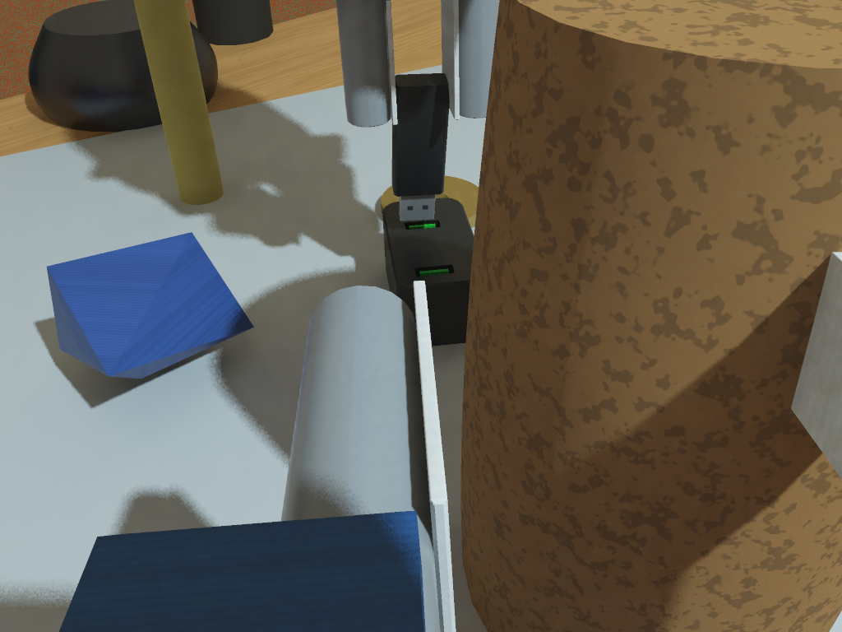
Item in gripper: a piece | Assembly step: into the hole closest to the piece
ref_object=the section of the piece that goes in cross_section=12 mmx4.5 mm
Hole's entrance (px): (422, 224)
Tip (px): (416, 216)
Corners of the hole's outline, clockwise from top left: (404, 222), (438, 219), (440, 227), (405, 230)
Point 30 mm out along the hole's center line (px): (420, 147)
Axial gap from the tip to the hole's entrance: 5.4 mm
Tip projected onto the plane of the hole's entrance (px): (416, 230)
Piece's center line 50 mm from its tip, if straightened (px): (412, 76)
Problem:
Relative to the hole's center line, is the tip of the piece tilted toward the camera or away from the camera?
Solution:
Away
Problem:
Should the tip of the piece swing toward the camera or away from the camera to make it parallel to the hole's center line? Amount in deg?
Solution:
Toward, 8.8 deg
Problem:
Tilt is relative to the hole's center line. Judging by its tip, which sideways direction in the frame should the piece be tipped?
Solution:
Right
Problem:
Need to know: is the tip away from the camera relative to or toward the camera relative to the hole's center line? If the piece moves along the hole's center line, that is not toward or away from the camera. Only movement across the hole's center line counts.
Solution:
Toward
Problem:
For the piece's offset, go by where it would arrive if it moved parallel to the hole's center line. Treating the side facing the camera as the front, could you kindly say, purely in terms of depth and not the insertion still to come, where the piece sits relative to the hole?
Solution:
In front of it
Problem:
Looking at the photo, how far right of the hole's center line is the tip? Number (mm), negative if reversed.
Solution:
-2.0
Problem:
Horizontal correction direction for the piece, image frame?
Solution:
right
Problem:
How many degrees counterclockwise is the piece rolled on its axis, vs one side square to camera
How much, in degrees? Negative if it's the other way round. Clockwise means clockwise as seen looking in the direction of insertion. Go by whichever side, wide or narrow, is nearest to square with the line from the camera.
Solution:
8.6
